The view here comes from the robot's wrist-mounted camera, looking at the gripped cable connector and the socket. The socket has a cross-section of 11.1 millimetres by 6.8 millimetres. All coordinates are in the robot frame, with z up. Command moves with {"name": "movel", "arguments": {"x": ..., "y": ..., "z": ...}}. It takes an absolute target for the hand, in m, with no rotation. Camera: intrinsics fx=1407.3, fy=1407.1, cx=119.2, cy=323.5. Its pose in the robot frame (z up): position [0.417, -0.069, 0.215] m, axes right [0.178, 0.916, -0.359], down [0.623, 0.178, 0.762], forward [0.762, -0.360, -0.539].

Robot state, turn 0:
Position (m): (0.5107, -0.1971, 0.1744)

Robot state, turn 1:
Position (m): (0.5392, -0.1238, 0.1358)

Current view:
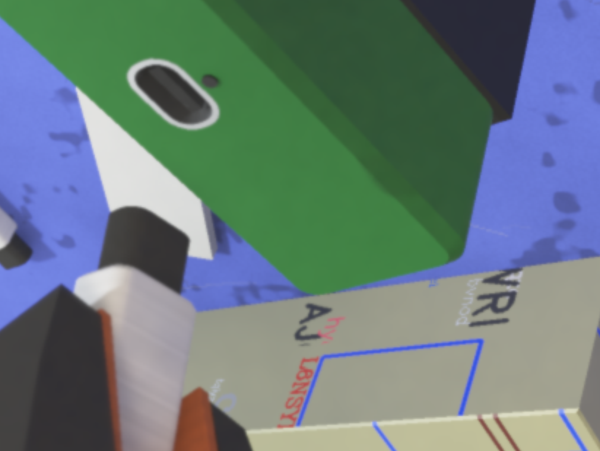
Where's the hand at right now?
(0.5392, -0.1238, 0.1358)
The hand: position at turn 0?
(0.5107, -0.1971, 0.1744)
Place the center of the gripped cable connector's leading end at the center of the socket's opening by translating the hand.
{"name": "movel", "arguments": {"x": 0.5379, "y": -0.1281, "z": 0.1154}}
